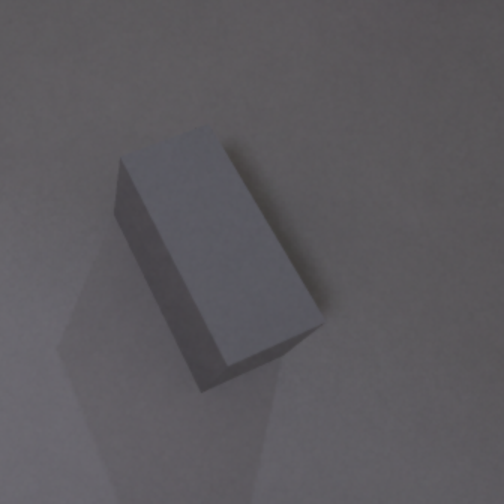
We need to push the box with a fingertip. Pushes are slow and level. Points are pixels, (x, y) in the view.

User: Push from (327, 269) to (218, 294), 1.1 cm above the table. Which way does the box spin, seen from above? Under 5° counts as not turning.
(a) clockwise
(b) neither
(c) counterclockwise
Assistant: a
